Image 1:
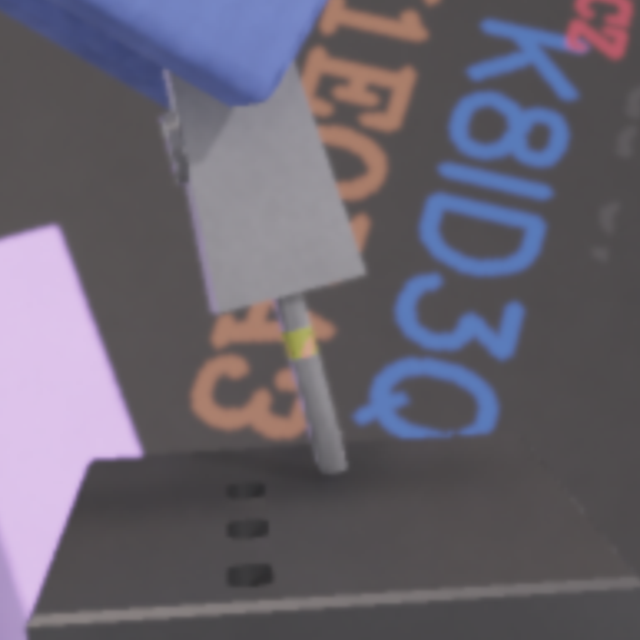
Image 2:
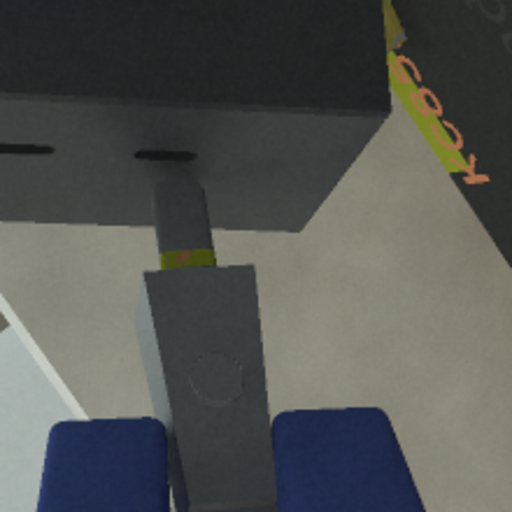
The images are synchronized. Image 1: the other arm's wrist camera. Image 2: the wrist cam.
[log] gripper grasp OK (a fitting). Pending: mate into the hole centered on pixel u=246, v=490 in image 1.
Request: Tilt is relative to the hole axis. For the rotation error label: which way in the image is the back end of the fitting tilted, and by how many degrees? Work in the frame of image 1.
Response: Left, 11°
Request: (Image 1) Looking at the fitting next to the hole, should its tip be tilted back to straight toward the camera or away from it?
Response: Its tip should be tilted back away from the camera.
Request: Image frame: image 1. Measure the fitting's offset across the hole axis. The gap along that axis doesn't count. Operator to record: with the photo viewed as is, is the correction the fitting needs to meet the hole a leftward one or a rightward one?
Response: Leftward
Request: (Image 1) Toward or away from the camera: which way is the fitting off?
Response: Away from the camera
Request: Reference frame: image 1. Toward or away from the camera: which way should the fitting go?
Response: Toward the camera
